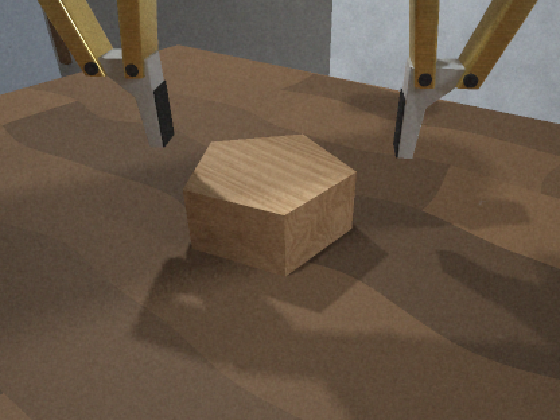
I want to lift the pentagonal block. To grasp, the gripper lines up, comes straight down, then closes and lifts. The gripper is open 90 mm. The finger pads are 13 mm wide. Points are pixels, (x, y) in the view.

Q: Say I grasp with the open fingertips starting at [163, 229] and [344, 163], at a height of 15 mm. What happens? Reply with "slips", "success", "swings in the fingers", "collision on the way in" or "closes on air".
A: success
